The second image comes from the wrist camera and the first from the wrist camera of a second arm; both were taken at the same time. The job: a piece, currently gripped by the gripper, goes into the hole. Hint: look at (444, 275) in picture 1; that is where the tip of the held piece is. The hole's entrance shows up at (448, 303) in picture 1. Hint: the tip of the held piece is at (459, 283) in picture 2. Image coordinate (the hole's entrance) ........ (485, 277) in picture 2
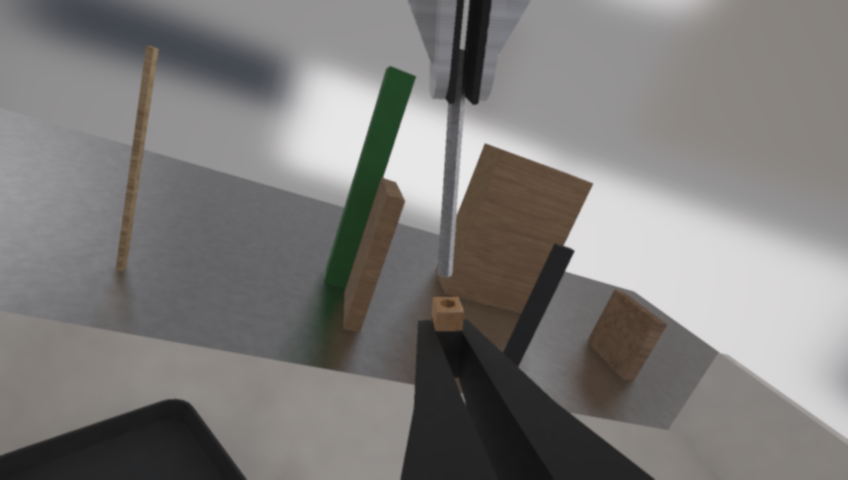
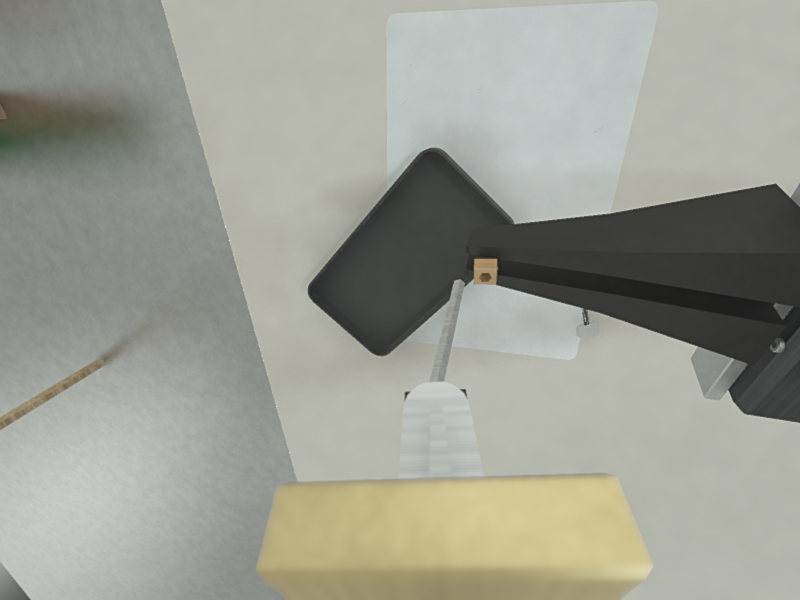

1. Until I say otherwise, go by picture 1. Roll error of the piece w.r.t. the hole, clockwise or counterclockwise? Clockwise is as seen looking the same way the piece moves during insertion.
counterclockwise
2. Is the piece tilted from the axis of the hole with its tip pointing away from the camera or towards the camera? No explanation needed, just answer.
towards
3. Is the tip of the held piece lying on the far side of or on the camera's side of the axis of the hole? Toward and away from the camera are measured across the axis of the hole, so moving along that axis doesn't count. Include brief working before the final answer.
Picture 1: tip at (444, 275), hole at (448, 303)
Picture 2: tip at (459, 283), hole at (485, 277)
Let g be the gap along the axis, d the offset away from picture 1's camera, and s the offset to the right in picture 1
s ≈ -1.7 mm
In picture 1 it looks 8.4 mm out along the axis: 0.87 g + 0.5 d = 8.4
In picture 2 it looks -9.5 mm across the axis (right is positive): -0.97 d + 0.25 s = -9.5
Solving: g = 4.3 mm, d = 9.4 mm
Final answer: far side
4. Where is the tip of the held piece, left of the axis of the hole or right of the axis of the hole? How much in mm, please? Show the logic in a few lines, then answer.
Tip at (444, 275), hole at (448, 303)
Gap along the axis ≈ 4.3 mm
Pushed straight in, it lands at (443, 287)
Its miss has a component of 5.5 px left
Scale that way ≈ 3.34 px/mm
Offset = 5.5 / 3.34 = 1.6 mm
Final answer: 1.6 mm left
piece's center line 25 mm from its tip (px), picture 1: (450, 194)
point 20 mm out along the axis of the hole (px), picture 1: (453, 238)
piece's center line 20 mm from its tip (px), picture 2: (450, 320)
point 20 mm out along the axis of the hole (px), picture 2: (485, 313)
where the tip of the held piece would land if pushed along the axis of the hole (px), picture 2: (459, 276)
